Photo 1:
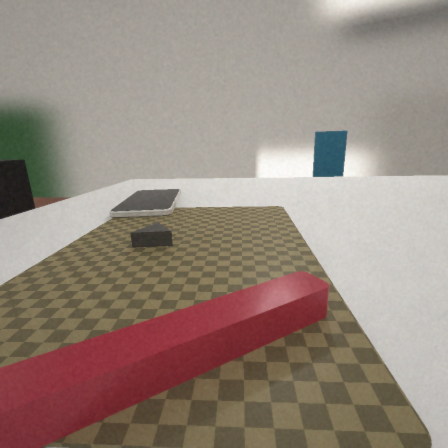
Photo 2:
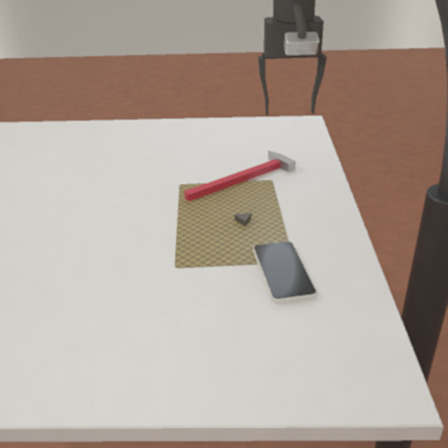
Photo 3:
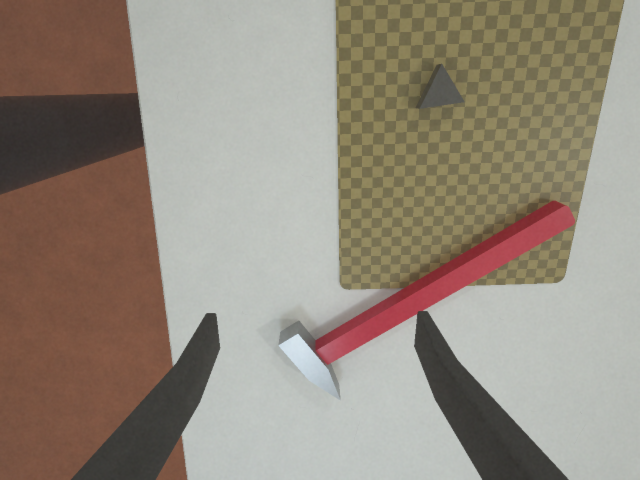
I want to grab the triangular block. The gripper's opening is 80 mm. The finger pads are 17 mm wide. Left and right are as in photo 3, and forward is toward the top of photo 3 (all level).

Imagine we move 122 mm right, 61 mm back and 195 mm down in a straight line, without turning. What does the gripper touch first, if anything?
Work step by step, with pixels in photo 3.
Path of the gripper's tip: (317, 330) to (447, 264)
Height above the table: 179 mm to -16 mm
After 199 mm, a finger hits the hammer at (489, 272).
Answer: The hammer
